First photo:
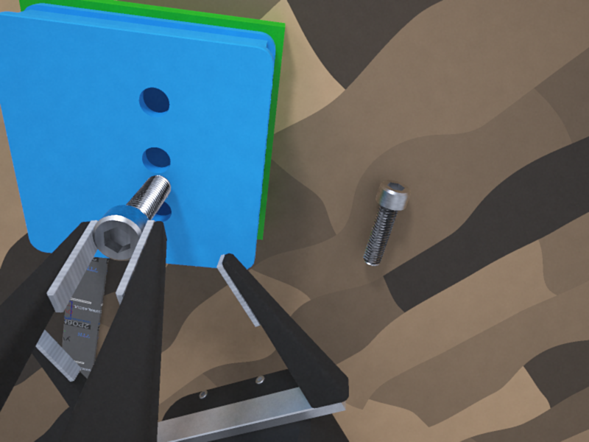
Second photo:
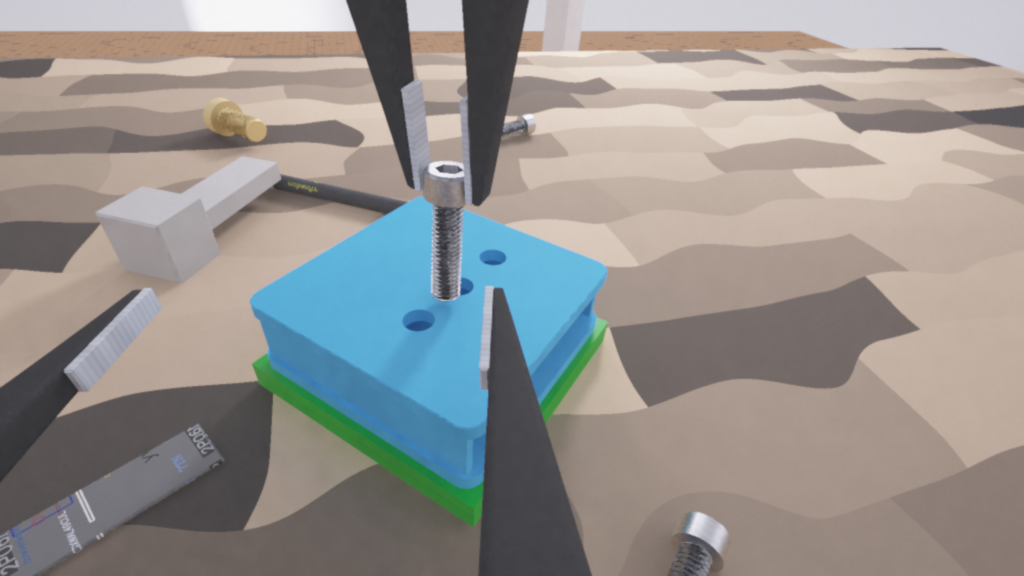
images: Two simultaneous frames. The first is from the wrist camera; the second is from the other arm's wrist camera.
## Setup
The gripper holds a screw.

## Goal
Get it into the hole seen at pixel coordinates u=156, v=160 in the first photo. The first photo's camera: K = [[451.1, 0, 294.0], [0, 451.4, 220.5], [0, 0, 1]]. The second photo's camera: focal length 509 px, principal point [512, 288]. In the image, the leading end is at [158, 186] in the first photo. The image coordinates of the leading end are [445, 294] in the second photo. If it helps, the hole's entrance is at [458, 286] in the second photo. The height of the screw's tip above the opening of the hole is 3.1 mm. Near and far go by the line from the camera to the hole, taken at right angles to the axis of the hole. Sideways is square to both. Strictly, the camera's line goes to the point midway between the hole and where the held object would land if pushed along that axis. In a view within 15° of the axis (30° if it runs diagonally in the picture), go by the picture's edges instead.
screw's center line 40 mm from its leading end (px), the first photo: [123, 232]
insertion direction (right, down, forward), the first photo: [-0.01, -0.52, 0.85]
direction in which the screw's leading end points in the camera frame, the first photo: [0.00, -0.42, 0.91]
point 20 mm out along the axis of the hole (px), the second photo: [458, 240]
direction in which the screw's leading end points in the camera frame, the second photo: [-0.09, 0.84, 0.54]
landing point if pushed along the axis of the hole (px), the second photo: [445, 301]
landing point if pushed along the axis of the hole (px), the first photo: [160, 183]
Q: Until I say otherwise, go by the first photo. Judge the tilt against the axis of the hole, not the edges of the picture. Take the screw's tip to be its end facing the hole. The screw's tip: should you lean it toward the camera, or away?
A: toward
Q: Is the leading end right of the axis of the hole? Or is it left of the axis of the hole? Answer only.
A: right
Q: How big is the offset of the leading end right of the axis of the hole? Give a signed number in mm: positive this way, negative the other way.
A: +6
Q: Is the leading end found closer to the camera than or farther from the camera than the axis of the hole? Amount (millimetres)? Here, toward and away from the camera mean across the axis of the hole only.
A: farther, 8 mm
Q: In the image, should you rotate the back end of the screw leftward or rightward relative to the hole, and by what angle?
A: Rightward, 4°
